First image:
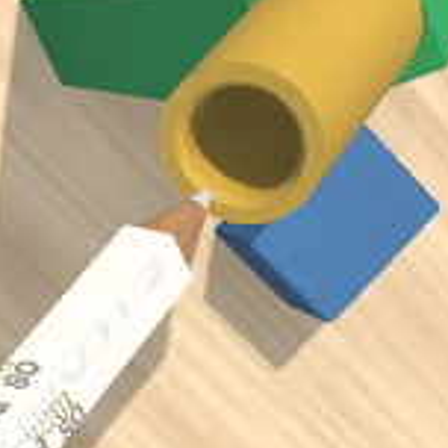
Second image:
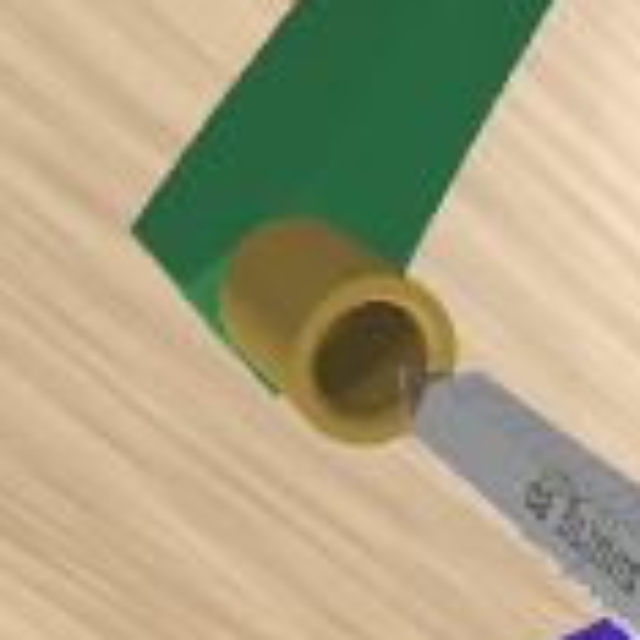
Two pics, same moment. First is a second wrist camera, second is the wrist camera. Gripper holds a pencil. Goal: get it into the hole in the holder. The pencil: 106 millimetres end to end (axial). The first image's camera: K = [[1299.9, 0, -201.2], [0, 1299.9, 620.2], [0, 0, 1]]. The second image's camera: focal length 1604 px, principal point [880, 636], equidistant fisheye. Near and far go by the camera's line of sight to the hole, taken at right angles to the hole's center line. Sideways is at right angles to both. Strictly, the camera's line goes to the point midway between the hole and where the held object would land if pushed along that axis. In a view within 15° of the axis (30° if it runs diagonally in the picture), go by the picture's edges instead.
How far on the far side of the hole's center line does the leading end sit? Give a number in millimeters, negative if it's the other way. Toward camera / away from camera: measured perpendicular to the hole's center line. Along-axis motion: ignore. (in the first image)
1.0
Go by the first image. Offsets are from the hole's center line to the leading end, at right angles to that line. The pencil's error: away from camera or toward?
Away from the camera.
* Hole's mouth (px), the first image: [238, 146]
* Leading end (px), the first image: [206, 194]
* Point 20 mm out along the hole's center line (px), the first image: [158, 243]
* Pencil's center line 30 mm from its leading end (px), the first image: [74, 354]
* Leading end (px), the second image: [401, 374]
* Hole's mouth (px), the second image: [375, 362]
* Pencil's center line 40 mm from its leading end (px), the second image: [583, 519]
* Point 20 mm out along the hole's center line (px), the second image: [448, 422]
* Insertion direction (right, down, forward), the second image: [-0.60, -0.42, 0.68]
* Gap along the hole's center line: 8.1 mm
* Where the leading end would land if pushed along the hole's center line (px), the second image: [374, 351]
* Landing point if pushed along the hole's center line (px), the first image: [237, 156]
